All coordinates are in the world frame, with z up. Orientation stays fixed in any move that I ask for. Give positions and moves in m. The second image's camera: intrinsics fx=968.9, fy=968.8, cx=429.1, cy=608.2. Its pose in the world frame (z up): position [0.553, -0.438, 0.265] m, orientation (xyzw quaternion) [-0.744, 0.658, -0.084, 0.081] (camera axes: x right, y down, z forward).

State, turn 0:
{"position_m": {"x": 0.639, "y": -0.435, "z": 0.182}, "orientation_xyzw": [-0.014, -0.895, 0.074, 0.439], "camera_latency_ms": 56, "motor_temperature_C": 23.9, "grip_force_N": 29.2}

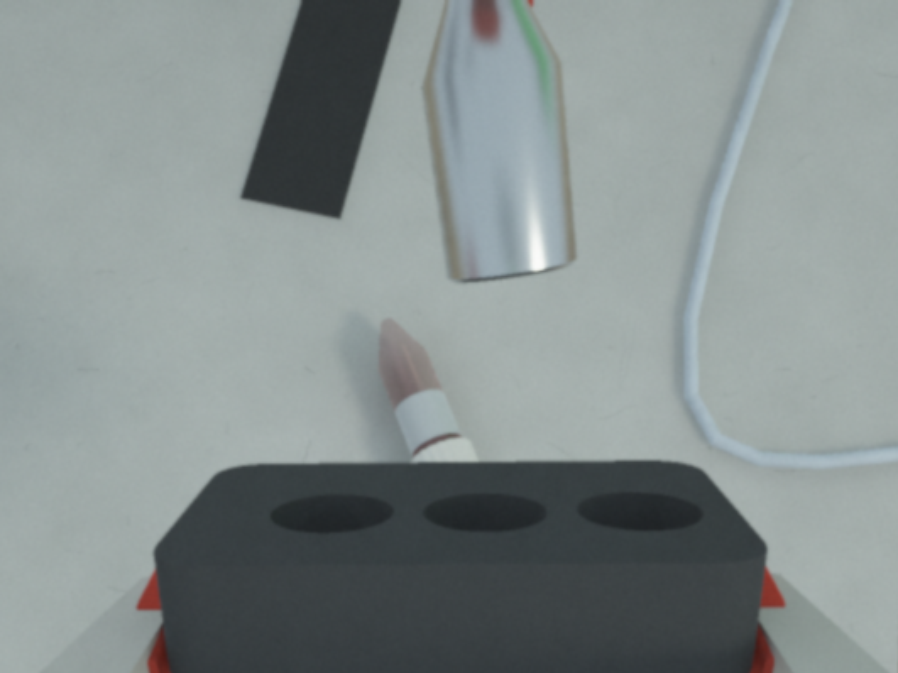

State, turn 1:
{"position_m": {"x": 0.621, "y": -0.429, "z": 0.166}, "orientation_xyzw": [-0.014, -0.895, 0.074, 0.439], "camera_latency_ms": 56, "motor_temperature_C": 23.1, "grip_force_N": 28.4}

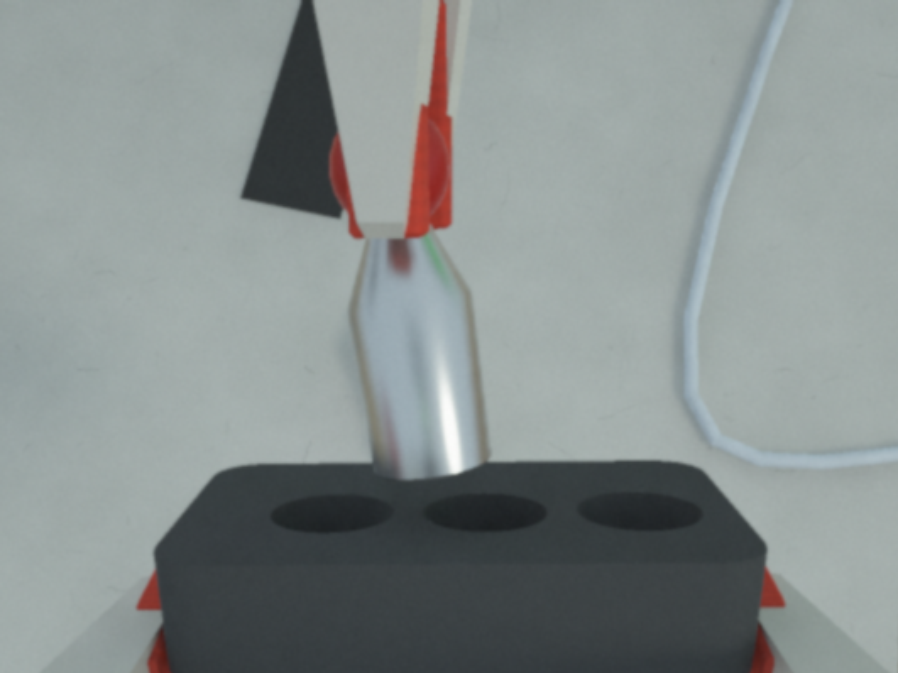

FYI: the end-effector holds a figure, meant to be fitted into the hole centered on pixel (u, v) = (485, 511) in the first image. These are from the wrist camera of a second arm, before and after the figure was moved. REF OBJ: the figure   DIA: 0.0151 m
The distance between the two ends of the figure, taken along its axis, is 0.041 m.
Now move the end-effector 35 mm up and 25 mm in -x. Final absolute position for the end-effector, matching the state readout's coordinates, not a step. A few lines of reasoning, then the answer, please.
Now at {"x": 0.621, "y": -0.429, "z": 0.166}
Move by {"x": -0.025, "y": 0.000, "z": 0.035}
x: 0.621 - 0.025 = 0.596
y: -0.429 + 0.000 = -0.429
z: 0.166 + 0.035 = 0.201
=> {"x": 0.596, "y": -0.429, "z": 0.201}
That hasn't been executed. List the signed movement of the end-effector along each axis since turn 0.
{"x": -0.018, "y": 0.006, "z": -0.016}
